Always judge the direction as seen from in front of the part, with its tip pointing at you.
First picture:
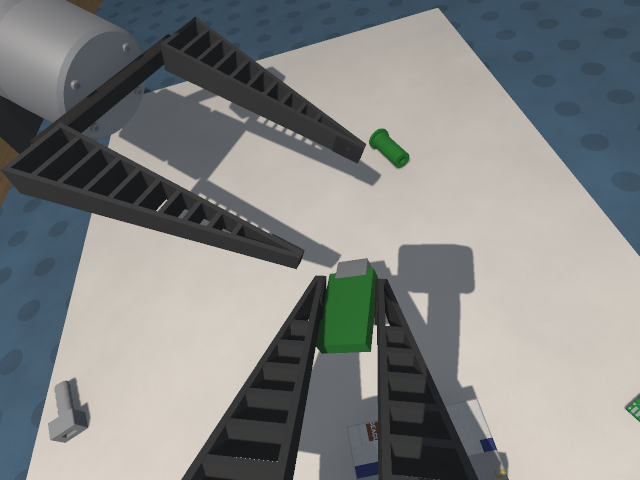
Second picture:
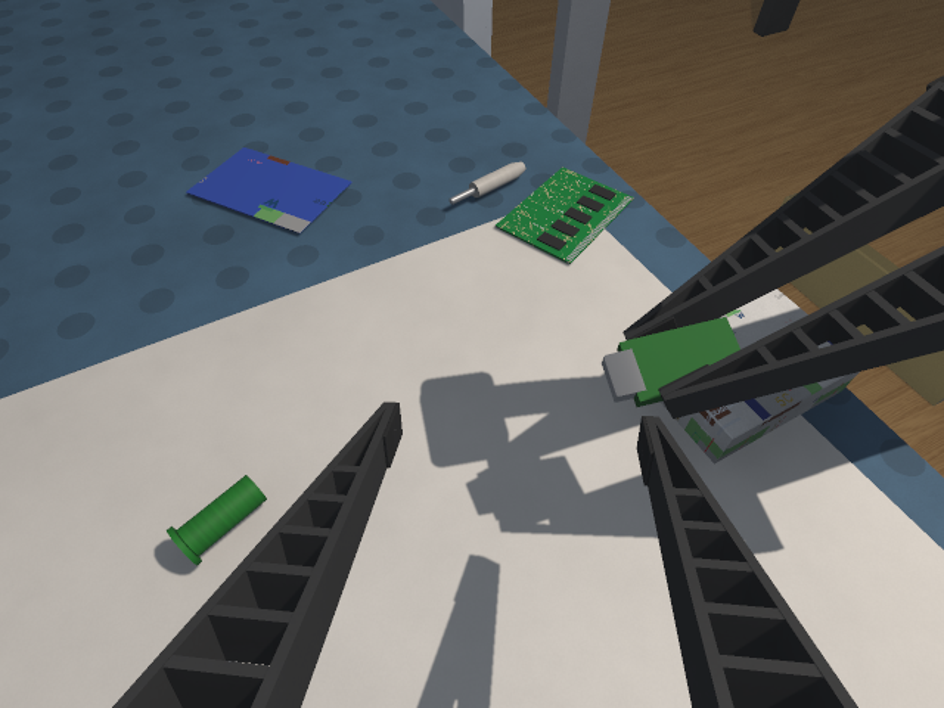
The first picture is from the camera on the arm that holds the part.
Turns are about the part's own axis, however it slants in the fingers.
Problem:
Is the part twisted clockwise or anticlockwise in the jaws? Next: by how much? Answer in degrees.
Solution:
Clockwise, 21°
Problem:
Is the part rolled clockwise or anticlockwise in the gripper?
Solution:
Clockwise
